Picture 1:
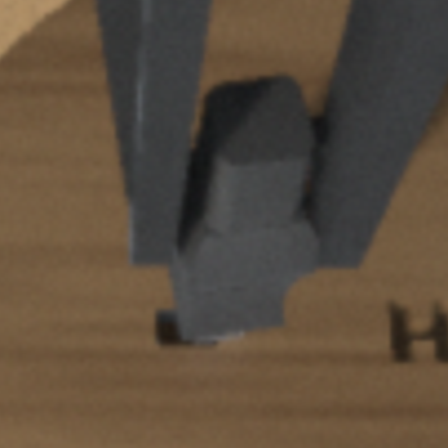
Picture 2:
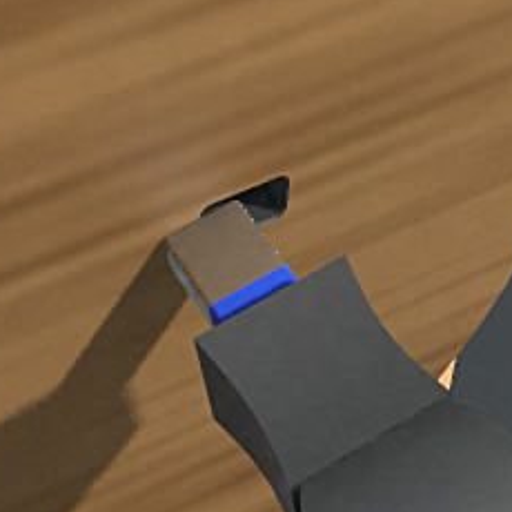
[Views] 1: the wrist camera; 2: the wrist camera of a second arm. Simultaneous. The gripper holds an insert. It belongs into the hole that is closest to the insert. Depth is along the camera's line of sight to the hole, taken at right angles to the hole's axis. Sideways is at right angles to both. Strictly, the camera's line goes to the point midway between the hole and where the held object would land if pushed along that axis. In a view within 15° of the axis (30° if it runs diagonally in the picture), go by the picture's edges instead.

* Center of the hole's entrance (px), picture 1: (187, 327)
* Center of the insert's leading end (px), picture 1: (217, 327)
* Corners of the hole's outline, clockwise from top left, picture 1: (156, 309), (217, 310), (218, 346), (156, 345)
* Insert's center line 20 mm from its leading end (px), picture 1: (233, 251)
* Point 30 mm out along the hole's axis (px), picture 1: (207, 207)
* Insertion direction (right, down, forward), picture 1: [-0.05, 0.37, 0.93]
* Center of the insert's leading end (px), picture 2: (203, 231)
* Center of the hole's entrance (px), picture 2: (244, 212)
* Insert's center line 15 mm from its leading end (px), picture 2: (314, 391)
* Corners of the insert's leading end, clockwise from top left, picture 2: (161, 237), (238, 196), (243, 225), (168, 265)
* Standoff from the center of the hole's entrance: 0.1 mm
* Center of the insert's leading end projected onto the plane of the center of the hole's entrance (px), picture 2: (202, 229)
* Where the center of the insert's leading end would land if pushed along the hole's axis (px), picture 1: (217, 327)
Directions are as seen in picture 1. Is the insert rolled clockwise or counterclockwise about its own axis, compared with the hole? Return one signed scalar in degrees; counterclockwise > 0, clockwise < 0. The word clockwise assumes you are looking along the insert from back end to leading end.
10
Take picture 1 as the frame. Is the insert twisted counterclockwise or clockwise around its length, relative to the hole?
Counterclockwise
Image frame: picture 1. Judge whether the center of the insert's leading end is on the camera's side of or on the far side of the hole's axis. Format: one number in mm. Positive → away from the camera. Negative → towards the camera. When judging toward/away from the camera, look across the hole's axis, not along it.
0.7
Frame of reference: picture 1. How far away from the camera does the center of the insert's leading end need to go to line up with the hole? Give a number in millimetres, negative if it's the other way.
-0.7
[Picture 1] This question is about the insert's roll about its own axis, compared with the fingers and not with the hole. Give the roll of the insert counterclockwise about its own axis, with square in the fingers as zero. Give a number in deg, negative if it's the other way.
10
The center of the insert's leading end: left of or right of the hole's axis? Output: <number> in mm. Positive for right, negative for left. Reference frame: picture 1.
3.4
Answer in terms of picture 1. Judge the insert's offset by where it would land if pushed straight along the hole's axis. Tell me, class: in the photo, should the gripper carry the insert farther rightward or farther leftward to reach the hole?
It should carry it farther leftward.
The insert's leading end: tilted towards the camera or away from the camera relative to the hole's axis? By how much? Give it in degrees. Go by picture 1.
0°
